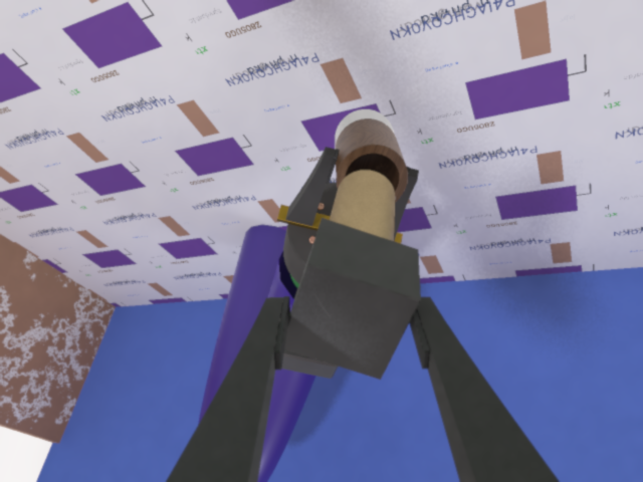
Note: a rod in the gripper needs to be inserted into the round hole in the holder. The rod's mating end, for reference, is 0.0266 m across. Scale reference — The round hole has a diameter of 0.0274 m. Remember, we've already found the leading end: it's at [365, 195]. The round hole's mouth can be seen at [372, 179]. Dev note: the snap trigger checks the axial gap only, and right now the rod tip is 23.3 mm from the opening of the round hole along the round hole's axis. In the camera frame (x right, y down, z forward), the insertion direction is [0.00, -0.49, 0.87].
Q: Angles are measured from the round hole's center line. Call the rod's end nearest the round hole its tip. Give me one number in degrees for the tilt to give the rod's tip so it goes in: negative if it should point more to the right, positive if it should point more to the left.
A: +7°
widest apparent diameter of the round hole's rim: 55 px
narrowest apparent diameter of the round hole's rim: 50 px
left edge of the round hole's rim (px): [345, 184]
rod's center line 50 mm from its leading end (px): [357, 250]
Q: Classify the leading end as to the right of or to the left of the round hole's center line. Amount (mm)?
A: left, 4.2 mm
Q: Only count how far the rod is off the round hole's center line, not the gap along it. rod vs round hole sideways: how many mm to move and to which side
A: 4.2 mm, right
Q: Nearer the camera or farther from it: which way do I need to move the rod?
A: Farther from it.
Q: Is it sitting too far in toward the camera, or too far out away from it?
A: Too far in toward the camera
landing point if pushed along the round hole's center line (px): [363, 176]
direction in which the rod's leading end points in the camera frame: [0.13, -0.49, 0.86]
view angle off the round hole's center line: 23°
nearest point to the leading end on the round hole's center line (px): [375, 198]
